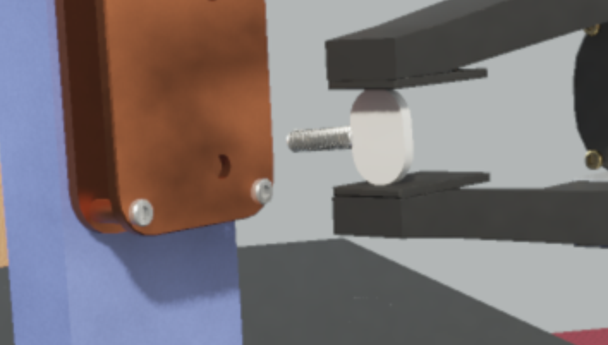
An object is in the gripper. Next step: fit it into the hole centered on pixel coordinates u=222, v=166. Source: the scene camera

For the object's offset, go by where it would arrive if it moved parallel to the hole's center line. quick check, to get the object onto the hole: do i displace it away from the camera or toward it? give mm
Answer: toward the camera, 12.2 mm
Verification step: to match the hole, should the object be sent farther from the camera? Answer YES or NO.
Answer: NO
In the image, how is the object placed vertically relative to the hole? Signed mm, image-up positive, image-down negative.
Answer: +5.8 mm
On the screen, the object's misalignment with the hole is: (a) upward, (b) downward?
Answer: (a) upward
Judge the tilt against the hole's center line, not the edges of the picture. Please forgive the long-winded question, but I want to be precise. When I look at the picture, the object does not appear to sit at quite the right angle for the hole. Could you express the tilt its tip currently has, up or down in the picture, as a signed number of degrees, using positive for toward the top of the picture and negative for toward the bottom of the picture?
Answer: -3°
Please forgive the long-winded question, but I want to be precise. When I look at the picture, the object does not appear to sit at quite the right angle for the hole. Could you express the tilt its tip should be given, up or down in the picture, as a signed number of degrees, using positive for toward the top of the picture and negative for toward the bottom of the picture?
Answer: +3°
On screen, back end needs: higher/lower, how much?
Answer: Lower, 3°
